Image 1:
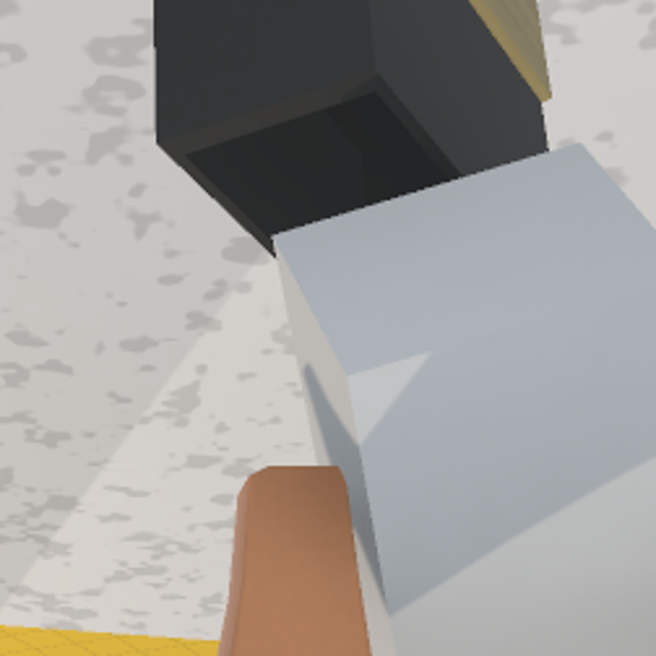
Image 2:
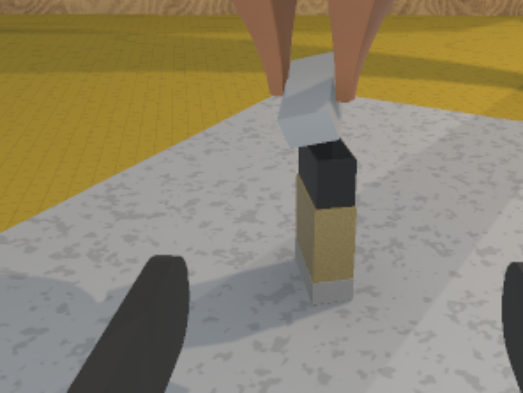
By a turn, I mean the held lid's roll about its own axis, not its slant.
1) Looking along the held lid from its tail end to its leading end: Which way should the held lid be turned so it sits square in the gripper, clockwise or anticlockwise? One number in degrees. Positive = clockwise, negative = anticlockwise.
16
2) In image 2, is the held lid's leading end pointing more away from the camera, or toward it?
Away
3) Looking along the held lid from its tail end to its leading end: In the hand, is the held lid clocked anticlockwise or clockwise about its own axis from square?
Anticlockwise
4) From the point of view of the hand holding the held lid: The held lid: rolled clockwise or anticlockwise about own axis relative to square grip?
Anticlockwise
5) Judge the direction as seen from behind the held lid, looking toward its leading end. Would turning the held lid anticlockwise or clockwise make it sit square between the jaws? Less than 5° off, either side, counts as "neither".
Clockwise
